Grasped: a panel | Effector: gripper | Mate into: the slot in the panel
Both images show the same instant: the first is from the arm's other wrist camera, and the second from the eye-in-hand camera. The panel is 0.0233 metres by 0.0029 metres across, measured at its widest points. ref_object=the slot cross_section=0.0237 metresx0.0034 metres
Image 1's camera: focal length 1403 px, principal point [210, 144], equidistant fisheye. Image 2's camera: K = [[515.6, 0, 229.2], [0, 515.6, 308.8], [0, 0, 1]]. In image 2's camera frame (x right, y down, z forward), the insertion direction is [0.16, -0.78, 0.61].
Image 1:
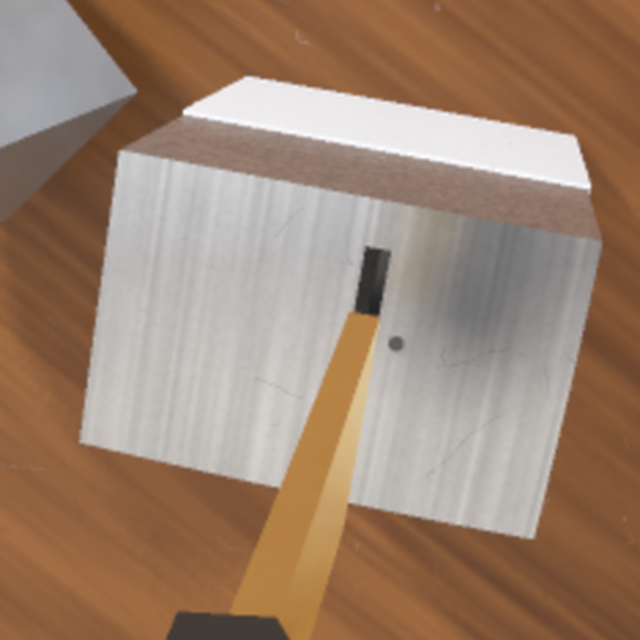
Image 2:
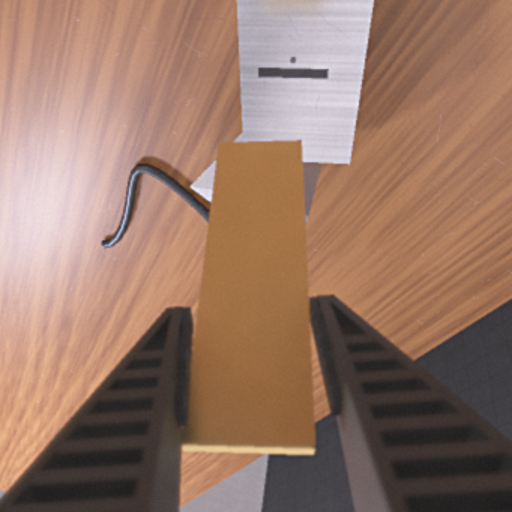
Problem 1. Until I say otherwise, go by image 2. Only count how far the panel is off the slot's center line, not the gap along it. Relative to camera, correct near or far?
Far

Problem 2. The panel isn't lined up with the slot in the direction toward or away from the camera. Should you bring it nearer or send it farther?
Farther

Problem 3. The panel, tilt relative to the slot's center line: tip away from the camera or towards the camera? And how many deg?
Away, 1°

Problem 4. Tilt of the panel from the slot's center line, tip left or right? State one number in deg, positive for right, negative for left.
-6

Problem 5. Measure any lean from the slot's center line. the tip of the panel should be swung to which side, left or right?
right

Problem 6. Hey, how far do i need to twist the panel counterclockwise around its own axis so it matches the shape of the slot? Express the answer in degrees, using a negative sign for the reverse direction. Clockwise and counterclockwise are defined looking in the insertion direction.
-1
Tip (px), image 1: [346, 424]
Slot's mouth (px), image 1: [362, 336]
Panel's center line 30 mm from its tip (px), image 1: [291, 588]
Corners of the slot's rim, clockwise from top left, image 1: [365, 246], [391, 251], [358, 423], [333, 418]
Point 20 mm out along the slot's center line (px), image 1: [343, 384]
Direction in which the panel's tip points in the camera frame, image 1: [0.23, -0.25, 0.94]
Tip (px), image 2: [260, 145]
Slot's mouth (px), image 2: [292, 73]
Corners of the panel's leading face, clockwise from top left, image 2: [218, 141], [301, 139], [301, 148], [219, 150]
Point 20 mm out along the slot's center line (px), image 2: [286, 104]
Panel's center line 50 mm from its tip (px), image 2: [254, 277]
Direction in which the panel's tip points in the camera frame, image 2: [0.06, -0.79, 0.61]
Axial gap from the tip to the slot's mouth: 46.1 mm
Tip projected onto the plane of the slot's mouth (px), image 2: [277, 65]
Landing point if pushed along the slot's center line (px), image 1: [389, 302]
